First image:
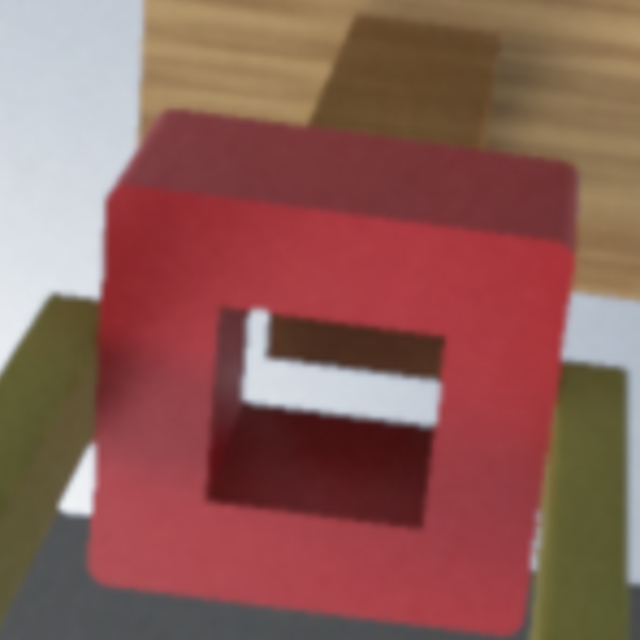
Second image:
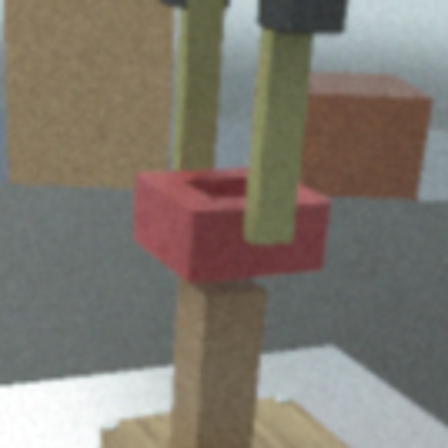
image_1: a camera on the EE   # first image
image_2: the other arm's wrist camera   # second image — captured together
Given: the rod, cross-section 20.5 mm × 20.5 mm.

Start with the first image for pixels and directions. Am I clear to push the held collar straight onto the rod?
Yes. It's lined up and straight, so push it straight on.
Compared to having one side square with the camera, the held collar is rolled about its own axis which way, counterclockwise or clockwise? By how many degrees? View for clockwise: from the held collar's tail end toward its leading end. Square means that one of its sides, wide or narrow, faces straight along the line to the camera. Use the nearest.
Counterclockwise, 10°
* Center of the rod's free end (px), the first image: (362, 290)
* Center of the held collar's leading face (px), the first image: (351, 324)
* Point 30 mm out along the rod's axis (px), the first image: (321, 427)
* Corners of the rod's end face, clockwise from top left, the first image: (277, 193), (463, 218), (443, 383), (264, 359)
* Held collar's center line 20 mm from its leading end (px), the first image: (323, 419)
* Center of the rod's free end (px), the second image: (222, 282)
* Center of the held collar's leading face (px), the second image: (225, 254)
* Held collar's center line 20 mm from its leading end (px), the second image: (230, 188)
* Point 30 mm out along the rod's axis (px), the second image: (229, 184)
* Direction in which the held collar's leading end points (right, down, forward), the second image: [-0.04, 0.89, 0.46]
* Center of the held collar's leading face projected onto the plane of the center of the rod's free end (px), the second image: (222, 282)
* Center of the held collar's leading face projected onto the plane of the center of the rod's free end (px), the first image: (362, 287)
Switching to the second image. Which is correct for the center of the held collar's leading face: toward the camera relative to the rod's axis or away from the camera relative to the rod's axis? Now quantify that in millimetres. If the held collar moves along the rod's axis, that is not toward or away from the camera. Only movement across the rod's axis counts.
Away, 0.1 mm
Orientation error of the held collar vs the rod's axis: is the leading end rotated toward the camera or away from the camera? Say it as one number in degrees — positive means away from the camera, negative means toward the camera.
0
